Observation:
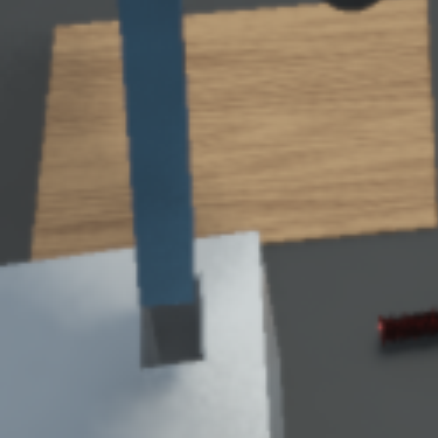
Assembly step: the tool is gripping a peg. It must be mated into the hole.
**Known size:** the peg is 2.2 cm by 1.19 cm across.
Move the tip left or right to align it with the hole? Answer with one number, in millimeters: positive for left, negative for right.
1.1
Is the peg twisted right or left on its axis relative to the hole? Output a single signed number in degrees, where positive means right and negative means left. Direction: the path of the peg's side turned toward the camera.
-1
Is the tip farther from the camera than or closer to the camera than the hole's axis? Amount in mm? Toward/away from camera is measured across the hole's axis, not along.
3.5 mm closer
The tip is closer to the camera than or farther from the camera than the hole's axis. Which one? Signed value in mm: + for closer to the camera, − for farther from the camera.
3.5
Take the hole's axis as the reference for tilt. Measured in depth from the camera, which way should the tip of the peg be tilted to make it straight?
Away from the camera
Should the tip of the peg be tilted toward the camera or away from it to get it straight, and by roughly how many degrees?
Away from the camera, 7°
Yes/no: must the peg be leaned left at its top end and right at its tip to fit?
yes
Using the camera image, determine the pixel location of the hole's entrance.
[172, 320]
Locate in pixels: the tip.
[167, 272]
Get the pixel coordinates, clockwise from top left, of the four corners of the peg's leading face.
[146, 243], [189, 239], [189, 303], [144, 306]
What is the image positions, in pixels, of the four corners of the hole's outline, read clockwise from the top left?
[143, 283], [199, 275], [202, 357], [144, 366]
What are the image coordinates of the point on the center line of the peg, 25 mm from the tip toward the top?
[162, 186]
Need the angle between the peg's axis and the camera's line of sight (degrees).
46
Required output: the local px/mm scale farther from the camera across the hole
3.6
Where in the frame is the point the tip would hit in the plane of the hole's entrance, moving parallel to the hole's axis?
[179, 331]
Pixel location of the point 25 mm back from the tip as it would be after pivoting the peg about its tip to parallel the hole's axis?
[152, 199]
